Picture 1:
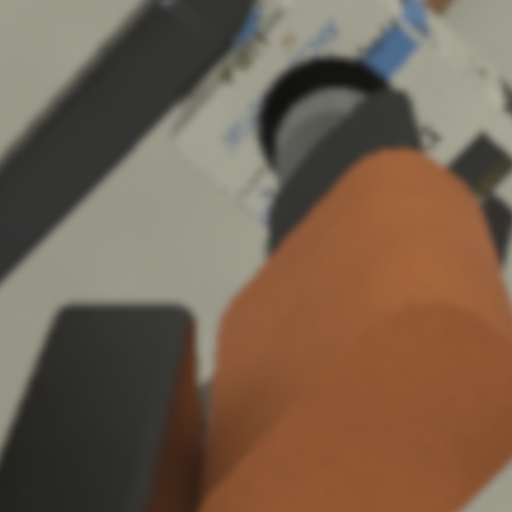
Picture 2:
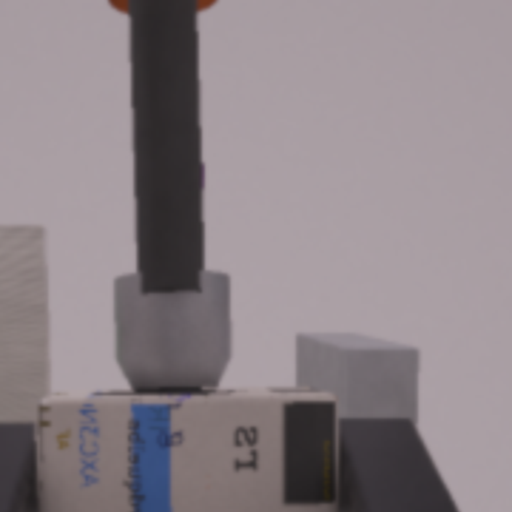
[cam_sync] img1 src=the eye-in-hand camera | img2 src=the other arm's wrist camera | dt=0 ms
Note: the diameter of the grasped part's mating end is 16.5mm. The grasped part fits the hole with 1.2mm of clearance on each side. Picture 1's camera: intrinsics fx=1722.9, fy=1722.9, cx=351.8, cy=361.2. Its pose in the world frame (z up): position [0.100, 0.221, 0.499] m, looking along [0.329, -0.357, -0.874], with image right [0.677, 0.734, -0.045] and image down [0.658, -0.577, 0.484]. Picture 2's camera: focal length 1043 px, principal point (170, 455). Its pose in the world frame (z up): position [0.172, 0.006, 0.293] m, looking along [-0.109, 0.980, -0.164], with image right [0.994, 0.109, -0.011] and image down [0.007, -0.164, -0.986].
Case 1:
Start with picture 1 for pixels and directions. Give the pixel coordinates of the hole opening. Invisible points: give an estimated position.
(331, 128)

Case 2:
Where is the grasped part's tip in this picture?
(336, 141)

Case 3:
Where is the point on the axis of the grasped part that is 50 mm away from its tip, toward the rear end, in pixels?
(347, 258)

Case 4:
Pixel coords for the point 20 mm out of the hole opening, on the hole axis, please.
(329, 178)

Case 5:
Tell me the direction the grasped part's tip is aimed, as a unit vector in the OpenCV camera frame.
[-0.03, -0.38, 0.93]

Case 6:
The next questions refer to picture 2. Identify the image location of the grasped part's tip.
(174, 388)

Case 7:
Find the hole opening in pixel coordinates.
(163, 392)

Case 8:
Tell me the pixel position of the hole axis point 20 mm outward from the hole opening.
(161, 250)

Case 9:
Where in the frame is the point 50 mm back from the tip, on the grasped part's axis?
(163, 32)

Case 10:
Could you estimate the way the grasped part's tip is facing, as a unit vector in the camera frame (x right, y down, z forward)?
[0.03, 1.00, 0.03]

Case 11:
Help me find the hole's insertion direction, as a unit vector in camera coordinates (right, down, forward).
[0.01, 1.00, 0.10]

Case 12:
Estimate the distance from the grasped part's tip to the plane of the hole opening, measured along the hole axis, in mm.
0.6 mm

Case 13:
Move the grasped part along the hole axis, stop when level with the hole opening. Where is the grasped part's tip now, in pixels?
(174, 392)

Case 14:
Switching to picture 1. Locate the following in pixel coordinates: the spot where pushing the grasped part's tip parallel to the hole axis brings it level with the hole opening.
(336, 139)

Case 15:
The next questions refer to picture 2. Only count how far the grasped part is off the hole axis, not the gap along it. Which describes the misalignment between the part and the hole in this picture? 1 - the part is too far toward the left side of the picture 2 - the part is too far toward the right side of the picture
2

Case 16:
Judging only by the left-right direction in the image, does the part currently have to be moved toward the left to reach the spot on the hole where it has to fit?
Yes

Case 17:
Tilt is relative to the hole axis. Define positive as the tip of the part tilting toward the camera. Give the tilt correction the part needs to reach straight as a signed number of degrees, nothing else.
-4

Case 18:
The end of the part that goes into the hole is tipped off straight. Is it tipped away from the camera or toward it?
toward

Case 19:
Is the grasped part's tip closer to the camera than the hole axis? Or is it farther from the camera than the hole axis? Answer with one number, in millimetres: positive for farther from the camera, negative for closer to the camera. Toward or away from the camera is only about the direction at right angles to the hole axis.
-0.7

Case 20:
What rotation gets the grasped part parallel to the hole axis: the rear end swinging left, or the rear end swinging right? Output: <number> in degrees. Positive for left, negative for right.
-1
